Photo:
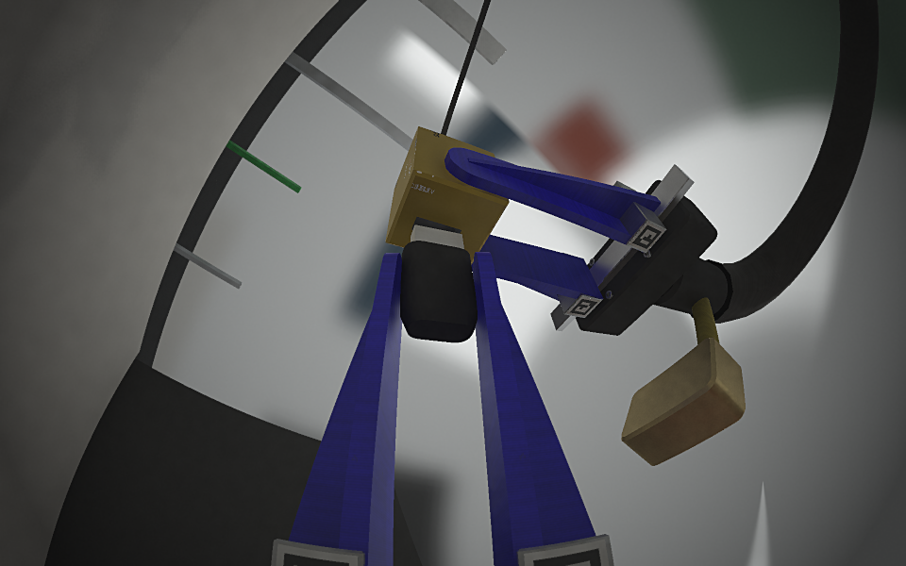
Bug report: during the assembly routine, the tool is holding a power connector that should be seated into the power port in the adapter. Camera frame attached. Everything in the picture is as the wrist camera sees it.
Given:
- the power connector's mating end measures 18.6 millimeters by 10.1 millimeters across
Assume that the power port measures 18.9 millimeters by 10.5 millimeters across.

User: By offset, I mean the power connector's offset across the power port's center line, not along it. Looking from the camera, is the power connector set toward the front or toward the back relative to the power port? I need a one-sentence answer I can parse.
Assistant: It is set toward the front.
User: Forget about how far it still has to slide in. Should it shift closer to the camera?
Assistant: No
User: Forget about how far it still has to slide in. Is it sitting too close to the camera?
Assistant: Yes
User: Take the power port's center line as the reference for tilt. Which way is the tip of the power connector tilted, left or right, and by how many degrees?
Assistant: Left, 2 degrees
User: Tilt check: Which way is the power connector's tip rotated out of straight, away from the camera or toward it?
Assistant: The tip is rotated 5° toward the camera.
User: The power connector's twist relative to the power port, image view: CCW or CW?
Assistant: CCW
